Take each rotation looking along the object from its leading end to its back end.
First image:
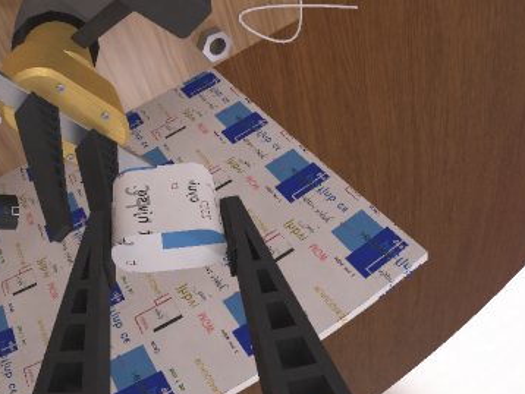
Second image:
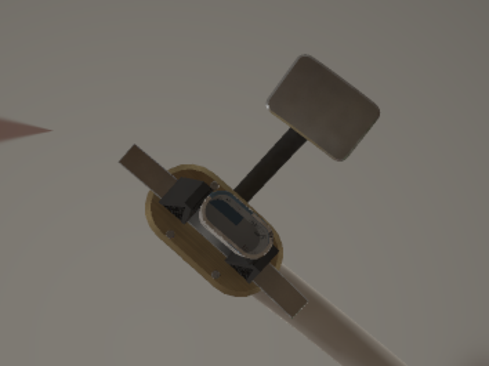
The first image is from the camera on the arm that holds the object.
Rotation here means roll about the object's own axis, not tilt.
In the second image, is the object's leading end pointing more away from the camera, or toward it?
Toward
